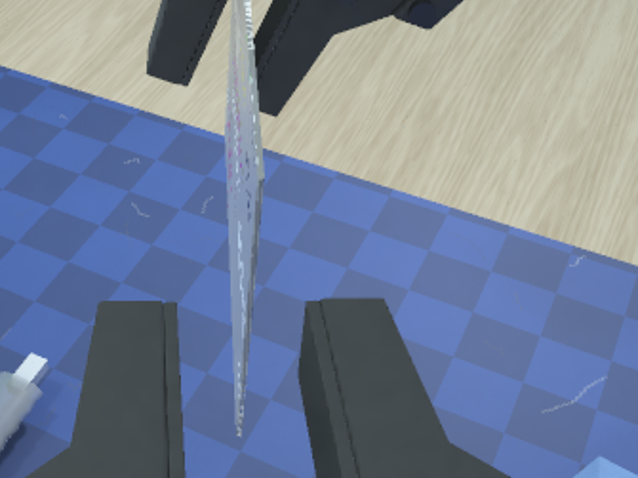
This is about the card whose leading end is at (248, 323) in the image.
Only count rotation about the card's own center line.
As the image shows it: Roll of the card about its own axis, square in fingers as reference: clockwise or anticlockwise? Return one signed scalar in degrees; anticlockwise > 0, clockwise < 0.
20
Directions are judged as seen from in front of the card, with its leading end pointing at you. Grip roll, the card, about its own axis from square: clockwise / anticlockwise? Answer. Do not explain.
Anticlockwise
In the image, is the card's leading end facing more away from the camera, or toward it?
Toward
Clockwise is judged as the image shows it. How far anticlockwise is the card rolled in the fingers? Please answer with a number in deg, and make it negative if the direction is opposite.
20
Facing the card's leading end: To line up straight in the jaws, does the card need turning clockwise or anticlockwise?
Clockwise
